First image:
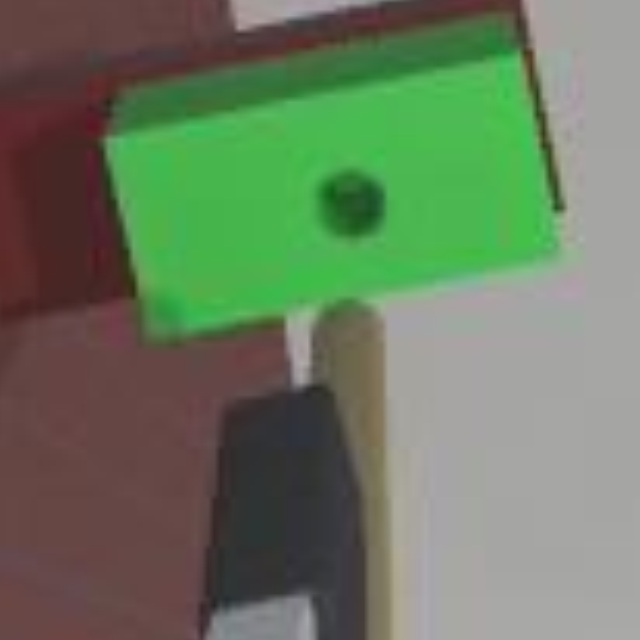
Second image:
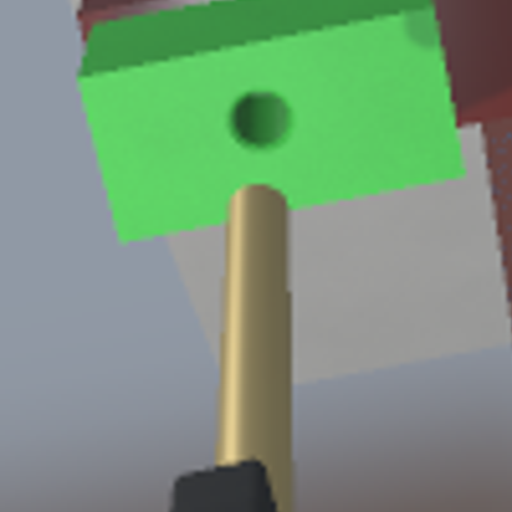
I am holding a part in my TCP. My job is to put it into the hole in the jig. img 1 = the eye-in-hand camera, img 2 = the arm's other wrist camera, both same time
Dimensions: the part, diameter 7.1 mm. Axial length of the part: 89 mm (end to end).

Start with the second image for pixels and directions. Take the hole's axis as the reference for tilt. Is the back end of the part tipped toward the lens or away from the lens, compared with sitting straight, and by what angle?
Away from the lens, 5°
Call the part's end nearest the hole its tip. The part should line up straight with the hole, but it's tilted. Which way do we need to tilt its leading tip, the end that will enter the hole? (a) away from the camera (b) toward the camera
a
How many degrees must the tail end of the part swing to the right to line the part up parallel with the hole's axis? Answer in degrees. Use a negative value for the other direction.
0
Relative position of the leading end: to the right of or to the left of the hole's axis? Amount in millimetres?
0 mm
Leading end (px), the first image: [348, 334]
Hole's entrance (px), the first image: [349, 207]
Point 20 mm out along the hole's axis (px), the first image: [348, 264]
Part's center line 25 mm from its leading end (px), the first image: [346, 412]
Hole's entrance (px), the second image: [261, 120]
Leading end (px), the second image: [258, 211]
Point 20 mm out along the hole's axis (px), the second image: [259, 178]
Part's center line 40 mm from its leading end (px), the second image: [255, 412]
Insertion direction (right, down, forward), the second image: [-0.01, -0.35, 0.94]
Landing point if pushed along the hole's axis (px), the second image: [260, 105]
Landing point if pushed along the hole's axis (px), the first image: [349, 226]
